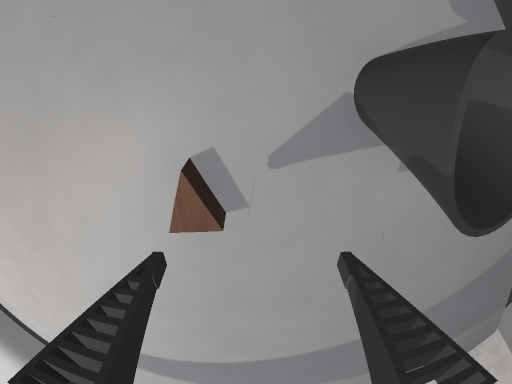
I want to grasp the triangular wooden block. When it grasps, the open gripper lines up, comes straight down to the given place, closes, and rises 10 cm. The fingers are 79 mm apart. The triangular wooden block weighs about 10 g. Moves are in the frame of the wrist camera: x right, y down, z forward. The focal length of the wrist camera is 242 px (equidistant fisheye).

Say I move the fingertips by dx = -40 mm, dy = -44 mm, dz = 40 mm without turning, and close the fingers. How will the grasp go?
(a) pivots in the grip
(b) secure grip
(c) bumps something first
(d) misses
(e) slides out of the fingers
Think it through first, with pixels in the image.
Open fingertips: (131, 171) and (252, 170)
Their height above the table: 10 mm
Way in: clear.
The fingers overlap it by 11 mm from their tips.
Width at the pads: 7 mm
Once gripped, the pads press on it about 25° from head-on.
Weight: about 10 g
Center of mass: (194, 204), 24 mm horizontally from the middle of where it's gripped
The pads can hold that.
Answer: b
